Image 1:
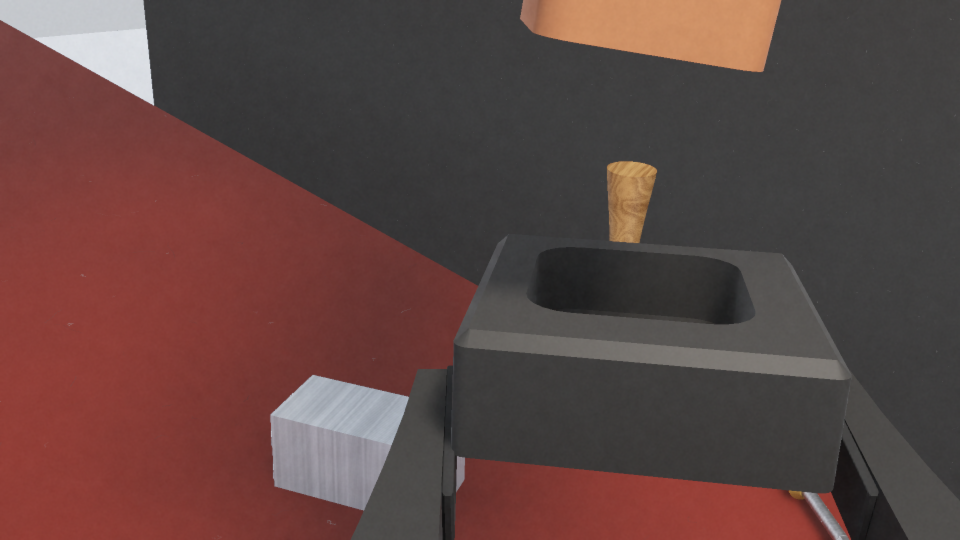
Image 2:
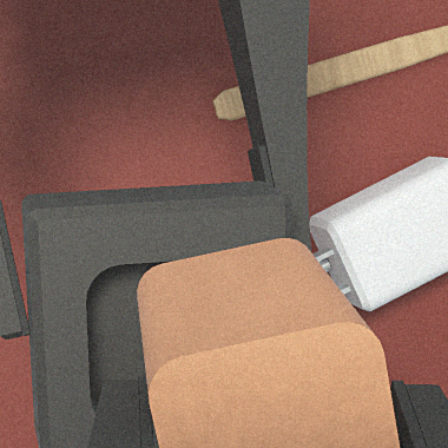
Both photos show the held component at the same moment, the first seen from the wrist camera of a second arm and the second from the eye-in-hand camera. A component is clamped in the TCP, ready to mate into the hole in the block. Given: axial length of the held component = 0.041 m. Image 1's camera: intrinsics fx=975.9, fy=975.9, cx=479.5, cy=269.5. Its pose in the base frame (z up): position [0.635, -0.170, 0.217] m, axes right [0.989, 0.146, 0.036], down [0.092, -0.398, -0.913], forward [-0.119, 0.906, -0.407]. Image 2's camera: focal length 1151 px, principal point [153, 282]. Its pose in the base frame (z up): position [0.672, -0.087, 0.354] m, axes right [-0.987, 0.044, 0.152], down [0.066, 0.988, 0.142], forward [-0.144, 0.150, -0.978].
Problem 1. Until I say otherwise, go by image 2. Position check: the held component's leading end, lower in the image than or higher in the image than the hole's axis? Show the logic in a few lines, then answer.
Tip at [237, 336], hole at [172, 343]
Gap along the axis ≈ 32.7 mm
Pushed straight in, it lands at [190, 280]
Its miss has a component of 61.9 px up in the image
Scale that way ≈ 5.61 px/mm
Offset = 61.9 / 5.61 = 11.0 mm
Answer: Higher
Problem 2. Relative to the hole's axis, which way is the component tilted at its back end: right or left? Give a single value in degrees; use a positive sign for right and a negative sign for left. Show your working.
Tip at [237, 336]
30 mm back along its center line: [266, 412]
If it were straight, that would be at [298, 409]
The difference has a component of 31.6 px left
At about 8.18 px/mm, that's 31.6 / 8.18 = 3.9 mm
Its back end leans asin(3.9 / 30) = 7° that way, so its tip points right
Answer: -7
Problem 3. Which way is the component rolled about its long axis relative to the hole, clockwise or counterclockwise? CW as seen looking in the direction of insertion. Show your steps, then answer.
Across its tip, its midline runs from [149, 355] to [324, 317]
Matched to the hole, that would run from [147, 339] to [326, 332]
So it's rolled about 10° counterclockwise
Answer: Counterclockwise
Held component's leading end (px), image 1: [633, 42]
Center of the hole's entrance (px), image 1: [638, 281]
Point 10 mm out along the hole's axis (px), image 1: [644, 210]
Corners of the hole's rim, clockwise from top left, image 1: [541, 244], [736, 258], [761, 328], [521, 308]
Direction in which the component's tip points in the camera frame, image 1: [-0.16, 0.93, 0.32]
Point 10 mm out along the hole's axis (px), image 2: [183, 361]
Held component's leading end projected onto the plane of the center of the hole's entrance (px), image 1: [612, 306]
